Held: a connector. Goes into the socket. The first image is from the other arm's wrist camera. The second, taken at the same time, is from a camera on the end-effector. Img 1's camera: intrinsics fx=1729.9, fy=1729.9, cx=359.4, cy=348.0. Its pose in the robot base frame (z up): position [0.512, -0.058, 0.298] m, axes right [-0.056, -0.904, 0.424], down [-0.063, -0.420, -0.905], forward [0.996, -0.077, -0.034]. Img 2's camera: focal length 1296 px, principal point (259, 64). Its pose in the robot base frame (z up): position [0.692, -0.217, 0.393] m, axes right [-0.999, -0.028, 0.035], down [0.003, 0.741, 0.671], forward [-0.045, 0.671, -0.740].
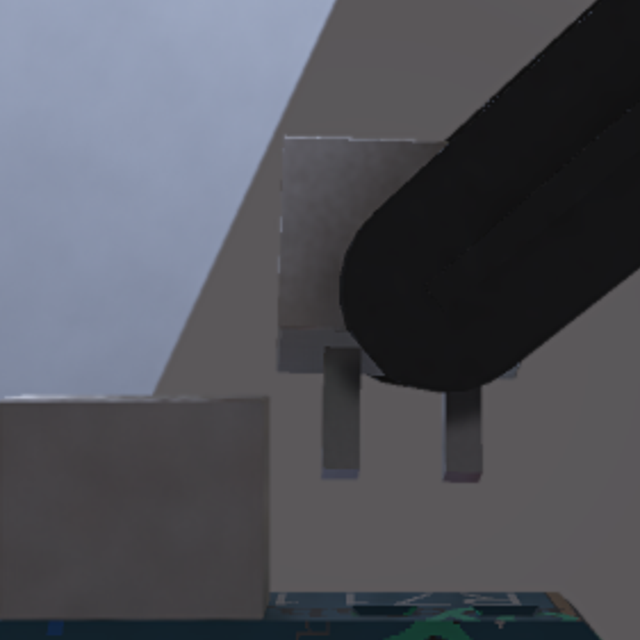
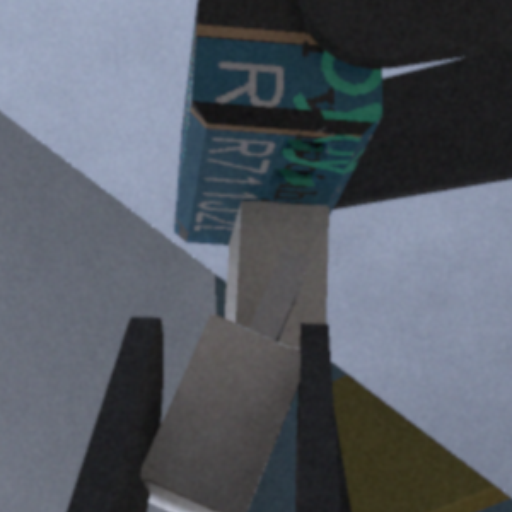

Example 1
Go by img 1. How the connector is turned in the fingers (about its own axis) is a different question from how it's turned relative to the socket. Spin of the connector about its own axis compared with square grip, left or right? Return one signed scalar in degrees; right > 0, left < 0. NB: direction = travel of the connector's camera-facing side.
-4
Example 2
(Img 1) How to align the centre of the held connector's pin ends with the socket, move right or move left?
Right
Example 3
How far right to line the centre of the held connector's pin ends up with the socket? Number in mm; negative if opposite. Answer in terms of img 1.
4.5
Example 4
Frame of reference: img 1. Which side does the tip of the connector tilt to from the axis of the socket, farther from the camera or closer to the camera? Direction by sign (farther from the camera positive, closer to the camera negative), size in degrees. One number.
-21
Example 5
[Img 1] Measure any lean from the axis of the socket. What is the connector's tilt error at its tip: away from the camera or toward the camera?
The tip is off by 21° toward the camera.
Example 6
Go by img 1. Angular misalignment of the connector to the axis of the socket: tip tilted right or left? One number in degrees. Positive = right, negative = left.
0
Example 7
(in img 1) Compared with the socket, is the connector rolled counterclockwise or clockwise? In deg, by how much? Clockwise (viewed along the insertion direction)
3 degrees counterclockwise
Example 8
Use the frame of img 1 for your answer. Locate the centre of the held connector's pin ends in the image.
(401, 475)
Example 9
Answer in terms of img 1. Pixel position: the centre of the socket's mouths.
(447, 611)
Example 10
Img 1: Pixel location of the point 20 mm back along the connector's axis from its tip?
(401, 287)
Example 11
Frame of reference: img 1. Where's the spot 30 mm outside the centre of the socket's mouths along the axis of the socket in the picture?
(447, 305)
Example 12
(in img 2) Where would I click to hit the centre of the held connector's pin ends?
(293, 268)
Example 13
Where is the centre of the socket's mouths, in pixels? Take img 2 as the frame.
(300, 163)
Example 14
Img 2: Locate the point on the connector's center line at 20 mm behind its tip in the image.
(233, 408)
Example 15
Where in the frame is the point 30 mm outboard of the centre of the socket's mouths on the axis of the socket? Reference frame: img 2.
(293, 390)
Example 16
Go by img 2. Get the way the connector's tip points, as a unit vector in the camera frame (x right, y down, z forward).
[0.39, -0.83, 0.40]
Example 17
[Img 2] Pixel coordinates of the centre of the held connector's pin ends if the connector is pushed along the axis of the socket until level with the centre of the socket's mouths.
(296, 174)
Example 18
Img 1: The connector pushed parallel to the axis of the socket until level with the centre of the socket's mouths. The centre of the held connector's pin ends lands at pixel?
(401, 611)
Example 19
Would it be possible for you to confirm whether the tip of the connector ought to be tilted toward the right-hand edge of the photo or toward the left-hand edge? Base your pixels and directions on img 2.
It ought to be tilted toward the left-hand edge.
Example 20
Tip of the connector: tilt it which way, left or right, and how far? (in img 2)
20° to the left
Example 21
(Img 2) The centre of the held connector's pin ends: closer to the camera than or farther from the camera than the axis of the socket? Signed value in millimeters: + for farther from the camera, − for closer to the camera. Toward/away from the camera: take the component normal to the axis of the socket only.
4.5
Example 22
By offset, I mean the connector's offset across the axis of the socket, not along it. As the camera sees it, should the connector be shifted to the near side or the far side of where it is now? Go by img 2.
the near side
